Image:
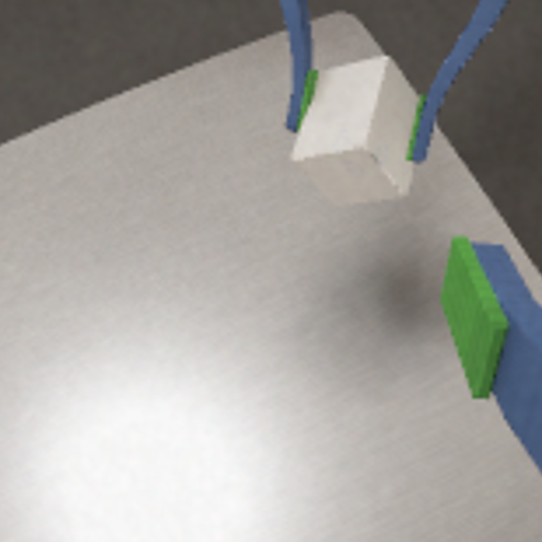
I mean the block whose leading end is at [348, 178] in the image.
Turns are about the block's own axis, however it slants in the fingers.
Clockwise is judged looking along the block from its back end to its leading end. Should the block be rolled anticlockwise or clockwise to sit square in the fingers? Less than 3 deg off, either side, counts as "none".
anticlockwise

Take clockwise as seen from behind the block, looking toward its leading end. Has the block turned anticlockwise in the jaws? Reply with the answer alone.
no

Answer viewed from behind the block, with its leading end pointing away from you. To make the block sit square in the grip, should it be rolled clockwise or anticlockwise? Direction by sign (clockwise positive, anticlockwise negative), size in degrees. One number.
-31

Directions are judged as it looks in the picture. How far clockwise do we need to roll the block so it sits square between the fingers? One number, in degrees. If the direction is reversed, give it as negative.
31
